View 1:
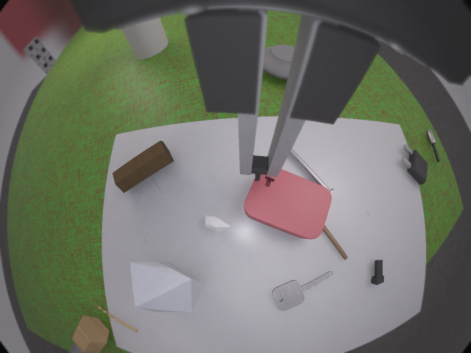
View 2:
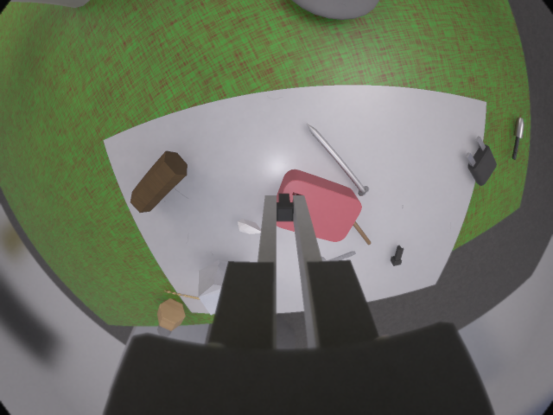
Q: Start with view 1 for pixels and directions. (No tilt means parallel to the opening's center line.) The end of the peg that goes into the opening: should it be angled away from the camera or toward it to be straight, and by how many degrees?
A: Away from the camera, 3°
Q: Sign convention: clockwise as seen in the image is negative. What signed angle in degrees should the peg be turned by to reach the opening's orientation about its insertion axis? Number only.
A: -18
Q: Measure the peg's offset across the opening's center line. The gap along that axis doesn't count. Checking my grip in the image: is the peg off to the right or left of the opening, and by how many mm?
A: Left, 9.5 mm
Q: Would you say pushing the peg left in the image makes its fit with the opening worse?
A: Yes
